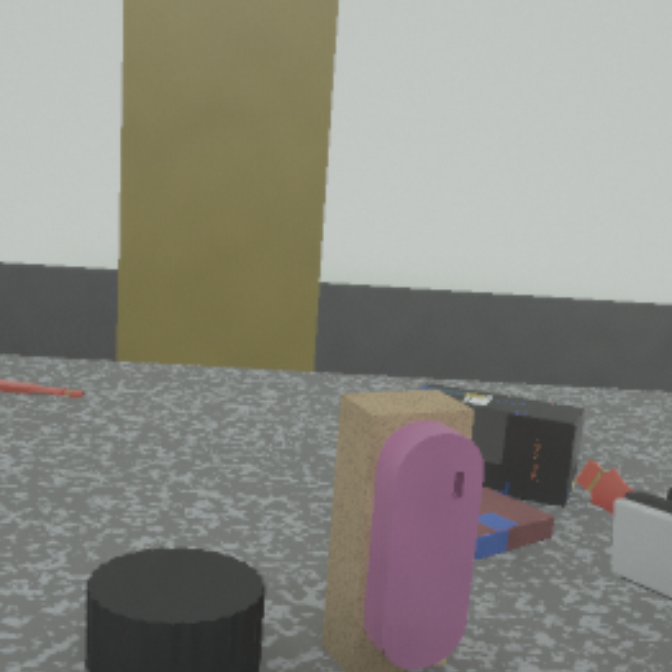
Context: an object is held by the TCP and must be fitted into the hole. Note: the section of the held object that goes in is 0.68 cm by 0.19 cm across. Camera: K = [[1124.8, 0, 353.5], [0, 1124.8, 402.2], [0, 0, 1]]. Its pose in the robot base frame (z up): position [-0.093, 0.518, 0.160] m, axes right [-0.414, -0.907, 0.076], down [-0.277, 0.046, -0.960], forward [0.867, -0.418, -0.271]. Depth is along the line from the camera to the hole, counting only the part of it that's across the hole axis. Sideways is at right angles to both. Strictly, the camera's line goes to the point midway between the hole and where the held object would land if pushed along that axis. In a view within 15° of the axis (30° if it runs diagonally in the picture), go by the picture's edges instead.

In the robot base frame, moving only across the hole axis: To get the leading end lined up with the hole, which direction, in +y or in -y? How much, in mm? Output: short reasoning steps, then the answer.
Move down in the image ≈ 20.6 mm, along [0.00, 0.51, -0.86]
Move away from the camera ≈ -17.8 mm, along [0.00, -0.86, -0.51]
y: 20.6 × 0.51 + -17.8 × -0.86 = 25.8 mm
So: +y, 25.8 mm
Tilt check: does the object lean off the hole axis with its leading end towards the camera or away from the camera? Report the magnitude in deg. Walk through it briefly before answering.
If it were straight, the object would be seen about 42° from end-on
It's seen about 38° from end-on
Its back end leans 42 - 38 = 4° towards the camera, so its leading end points away from the camera
So: away, 4°
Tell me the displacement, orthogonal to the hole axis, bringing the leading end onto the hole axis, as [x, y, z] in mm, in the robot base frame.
[0.0, 25.8, -8.7]
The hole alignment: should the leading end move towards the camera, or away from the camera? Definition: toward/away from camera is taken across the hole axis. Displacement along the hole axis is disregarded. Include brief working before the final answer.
Leading end at [585, 471], hole at [458, 485]
Gap along the axis ≈ 18.8 mm
Pushed straight in, it lands at [544, 448]
Its miss has a component of 52.8 px away from the camera
Scale that way ≈ 2.97 px/mm
Offset = 52.8 / 2.97 = 17.8 mm
So: towards
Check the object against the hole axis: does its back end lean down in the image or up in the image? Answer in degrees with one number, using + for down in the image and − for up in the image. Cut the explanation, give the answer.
7
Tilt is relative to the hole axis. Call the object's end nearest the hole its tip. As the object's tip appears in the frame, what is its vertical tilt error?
Tip tilted up
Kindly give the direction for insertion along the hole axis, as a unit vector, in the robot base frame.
[1.00, 0.00, 0.00]
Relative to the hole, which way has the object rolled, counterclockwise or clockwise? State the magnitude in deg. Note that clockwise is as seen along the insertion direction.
Unclear from this view: probably between 40° clockwise and 11° clockwise. A closer look or another angle would help.
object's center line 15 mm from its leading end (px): [614, 495]
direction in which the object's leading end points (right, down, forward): [-0.30, -0.35, 0.89]
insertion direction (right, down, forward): [-0.41, -0.28, 0.87]
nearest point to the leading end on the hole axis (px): [495, 511]
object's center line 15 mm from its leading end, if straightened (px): [621, 491]
